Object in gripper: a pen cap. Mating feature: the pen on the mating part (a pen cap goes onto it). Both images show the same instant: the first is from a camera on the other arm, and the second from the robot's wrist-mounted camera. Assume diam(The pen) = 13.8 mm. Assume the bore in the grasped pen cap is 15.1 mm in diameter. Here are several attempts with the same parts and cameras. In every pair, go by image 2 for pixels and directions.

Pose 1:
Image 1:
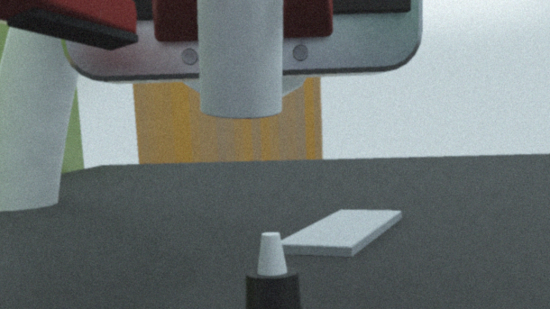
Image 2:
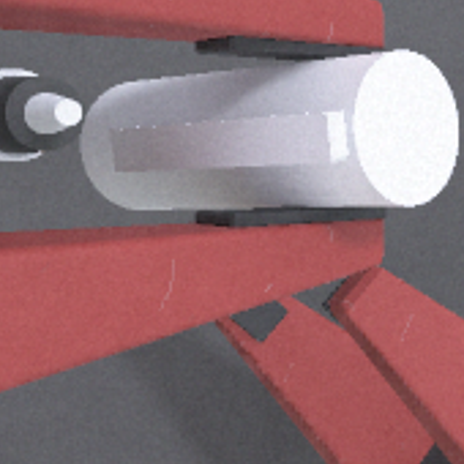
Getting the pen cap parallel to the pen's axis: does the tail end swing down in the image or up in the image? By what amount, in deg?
Down, 2°

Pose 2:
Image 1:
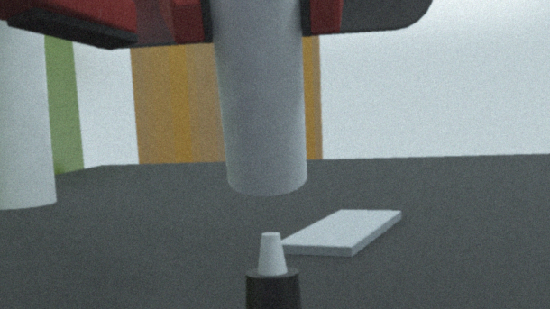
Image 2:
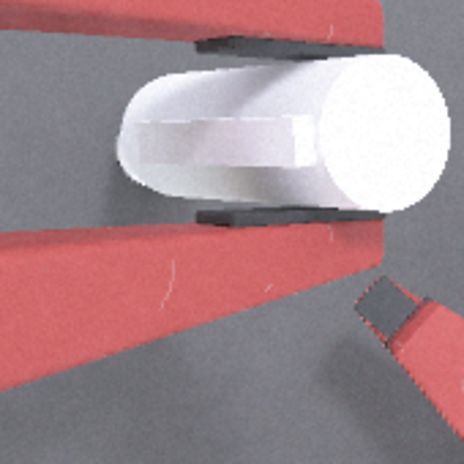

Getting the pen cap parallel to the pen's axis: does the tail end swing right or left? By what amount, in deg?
Left, 21°

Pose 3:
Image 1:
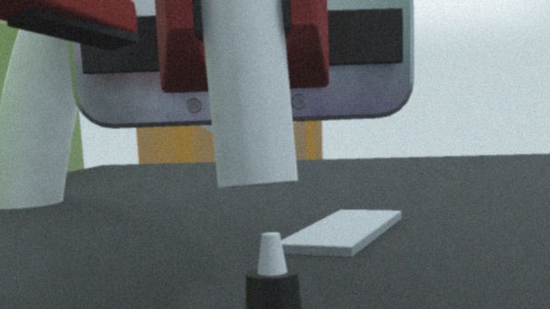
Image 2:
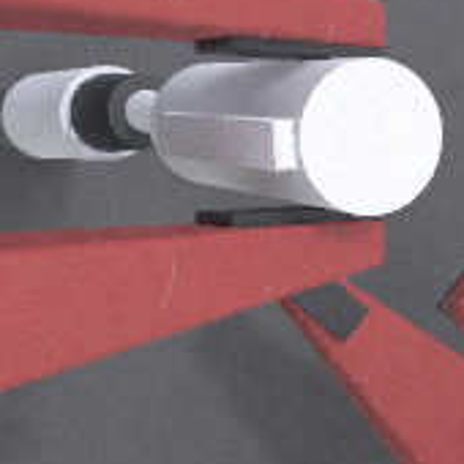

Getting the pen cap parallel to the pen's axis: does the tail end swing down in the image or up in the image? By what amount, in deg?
Up, 2°
